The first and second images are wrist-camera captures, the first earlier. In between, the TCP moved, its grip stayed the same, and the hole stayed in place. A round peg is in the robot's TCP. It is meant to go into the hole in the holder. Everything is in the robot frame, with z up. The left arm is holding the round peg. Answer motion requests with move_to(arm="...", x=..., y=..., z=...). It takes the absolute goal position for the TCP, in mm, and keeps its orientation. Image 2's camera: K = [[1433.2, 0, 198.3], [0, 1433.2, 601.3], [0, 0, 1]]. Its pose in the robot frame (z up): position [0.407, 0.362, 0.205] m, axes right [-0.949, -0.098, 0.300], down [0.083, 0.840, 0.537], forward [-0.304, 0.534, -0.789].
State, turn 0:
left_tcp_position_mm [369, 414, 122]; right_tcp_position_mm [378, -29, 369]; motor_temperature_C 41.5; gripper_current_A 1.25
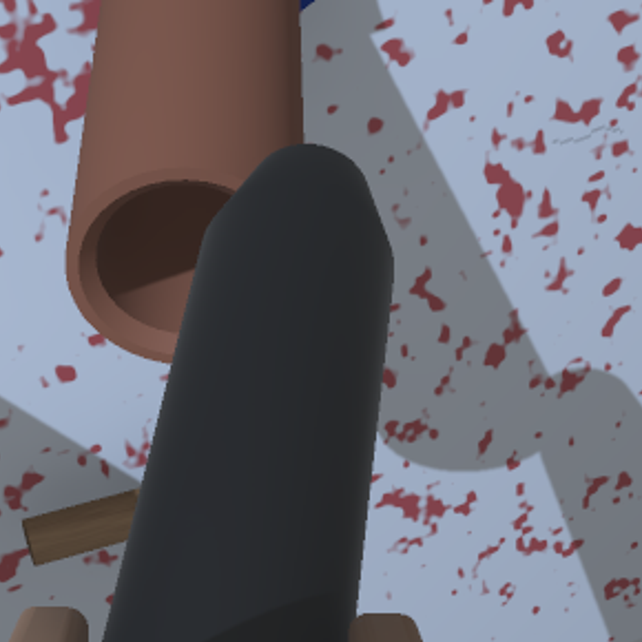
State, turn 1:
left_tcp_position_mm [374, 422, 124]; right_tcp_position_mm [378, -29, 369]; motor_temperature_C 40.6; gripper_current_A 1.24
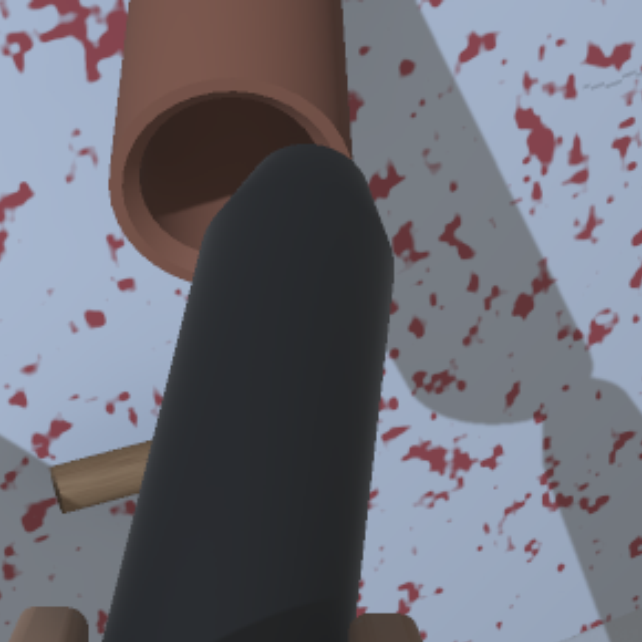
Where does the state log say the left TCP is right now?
[374, 422, 124]
